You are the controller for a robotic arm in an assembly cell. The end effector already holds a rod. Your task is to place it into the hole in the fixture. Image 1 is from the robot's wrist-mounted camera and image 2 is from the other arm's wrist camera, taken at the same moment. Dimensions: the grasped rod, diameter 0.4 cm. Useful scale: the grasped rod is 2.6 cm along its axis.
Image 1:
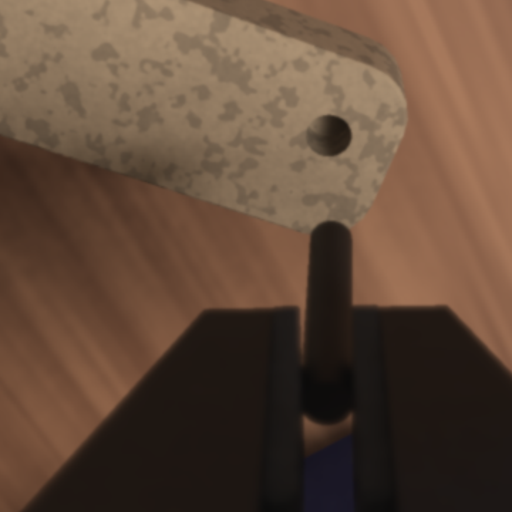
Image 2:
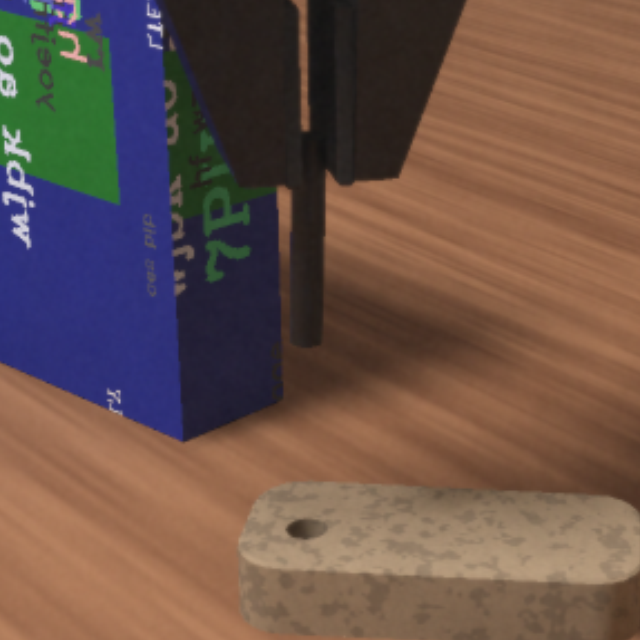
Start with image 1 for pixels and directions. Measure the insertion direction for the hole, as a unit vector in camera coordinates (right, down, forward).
[-0.01, -0.51, 0.86]
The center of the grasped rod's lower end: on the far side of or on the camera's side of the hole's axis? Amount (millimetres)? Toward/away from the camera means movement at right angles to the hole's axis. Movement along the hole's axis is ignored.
Camera's side, 1.9 mm
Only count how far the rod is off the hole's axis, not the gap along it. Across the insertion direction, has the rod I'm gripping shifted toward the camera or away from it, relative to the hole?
It has shifted toward the camera.
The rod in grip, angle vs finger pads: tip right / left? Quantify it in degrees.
Right, 1.3°
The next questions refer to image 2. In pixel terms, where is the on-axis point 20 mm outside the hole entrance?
(304, 388)
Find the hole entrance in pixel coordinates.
(306, 528)
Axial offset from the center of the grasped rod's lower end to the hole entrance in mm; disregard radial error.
27.3 mm
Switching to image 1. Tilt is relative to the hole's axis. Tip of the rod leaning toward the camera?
No
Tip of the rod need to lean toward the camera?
Yes
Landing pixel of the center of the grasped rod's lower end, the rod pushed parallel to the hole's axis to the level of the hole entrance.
(328, 121)
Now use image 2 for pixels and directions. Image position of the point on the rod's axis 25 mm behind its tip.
(309, 144)
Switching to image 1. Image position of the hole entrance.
(328, 135)
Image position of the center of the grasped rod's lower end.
(331, 239)
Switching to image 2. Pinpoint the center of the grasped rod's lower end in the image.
(306, 340)
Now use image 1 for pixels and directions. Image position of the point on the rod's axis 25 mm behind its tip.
(326, 394)
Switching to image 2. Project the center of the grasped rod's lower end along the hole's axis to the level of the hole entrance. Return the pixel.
(310, 535)
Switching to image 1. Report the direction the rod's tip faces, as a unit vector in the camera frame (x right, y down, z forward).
[0.01, -0.48, 0.88]
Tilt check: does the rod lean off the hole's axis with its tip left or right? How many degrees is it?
Right, 1.3°
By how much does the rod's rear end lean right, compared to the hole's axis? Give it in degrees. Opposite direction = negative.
-1.3
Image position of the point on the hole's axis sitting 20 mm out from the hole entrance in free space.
(330, 219)
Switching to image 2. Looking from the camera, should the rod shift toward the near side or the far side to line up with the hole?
Far side
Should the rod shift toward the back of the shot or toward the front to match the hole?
Toward the back
